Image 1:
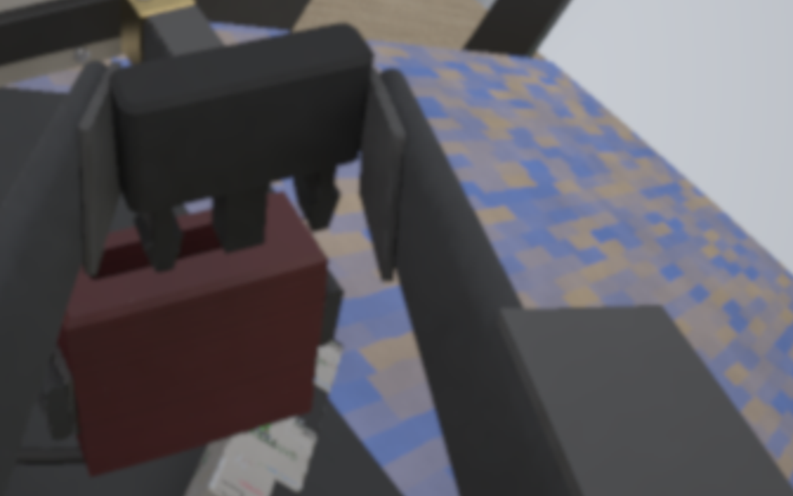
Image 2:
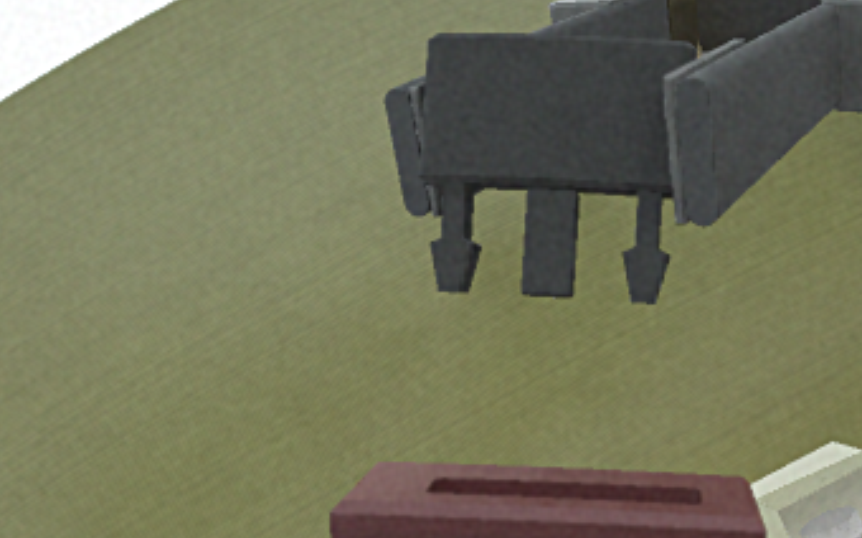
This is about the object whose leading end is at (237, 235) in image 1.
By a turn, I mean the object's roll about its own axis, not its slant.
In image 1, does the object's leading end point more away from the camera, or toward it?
Away
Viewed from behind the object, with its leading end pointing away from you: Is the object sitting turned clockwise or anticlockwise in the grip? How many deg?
Anticlockwise, 21°
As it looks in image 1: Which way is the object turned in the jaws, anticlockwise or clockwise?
Anticlockwise
